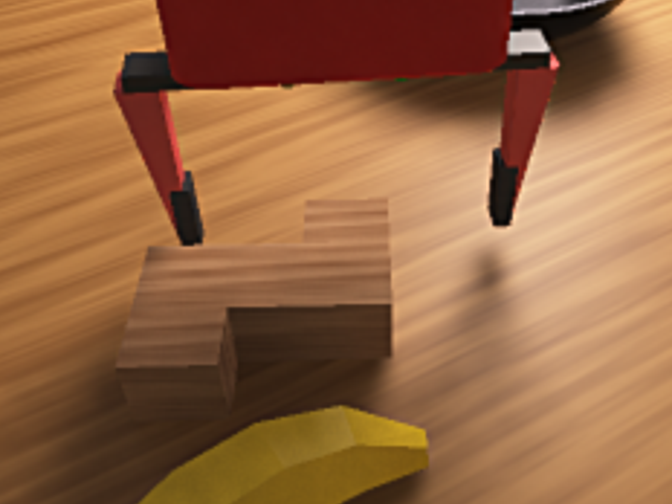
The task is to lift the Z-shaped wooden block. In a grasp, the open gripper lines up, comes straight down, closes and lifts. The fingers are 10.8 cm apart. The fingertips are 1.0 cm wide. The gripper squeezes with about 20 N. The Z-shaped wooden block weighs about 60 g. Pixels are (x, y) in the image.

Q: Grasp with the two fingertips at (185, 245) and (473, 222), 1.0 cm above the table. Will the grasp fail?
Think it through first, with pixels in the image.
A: Way in: clear.
The fingers overlap it by 1.7 cm from their tips.
Width at the pads: 2.9 cm
Once gripped, the pads press on it head-on.
Weight: about 60 g
Center of mass: (270, 302), 4.5 cm horizontally from the middle of where it's gripped
The pads can hold that.
Answer: No
